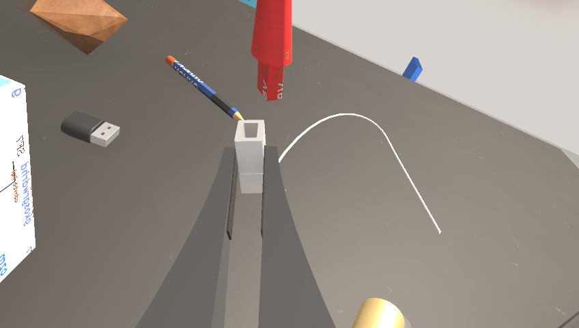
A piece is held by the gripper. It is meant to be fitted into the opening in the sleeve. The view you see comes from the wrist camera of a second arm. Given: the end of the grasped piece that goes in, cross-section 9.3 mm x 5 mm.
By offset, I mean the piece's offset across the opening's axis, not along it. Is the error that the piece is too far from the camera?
No
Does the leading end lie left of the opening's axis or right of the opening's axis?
right
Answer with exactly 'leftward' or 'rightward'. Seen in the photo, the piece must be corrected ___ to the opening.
leftward
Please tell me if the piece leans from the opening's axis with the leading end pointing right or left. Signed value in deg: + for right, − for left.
-6
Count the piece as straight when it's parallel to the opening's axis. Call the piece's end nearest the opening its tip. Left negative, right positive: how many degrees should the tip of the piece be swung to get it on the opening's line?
6°
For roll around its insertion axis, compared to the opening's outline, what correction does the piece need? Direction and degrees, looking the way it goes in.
Clockwise 22°
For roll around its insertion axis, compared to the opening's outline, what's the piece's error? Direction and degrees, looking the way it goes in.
Counterclockwise 22°
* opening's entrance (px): [249, 130]
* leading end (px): [269, 93]
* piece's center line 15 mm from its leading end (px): [271, 47]
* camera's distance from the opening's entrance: 12.3 cm
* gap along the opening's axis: 14.8 mm
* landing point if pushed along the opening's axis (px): [271, 132]
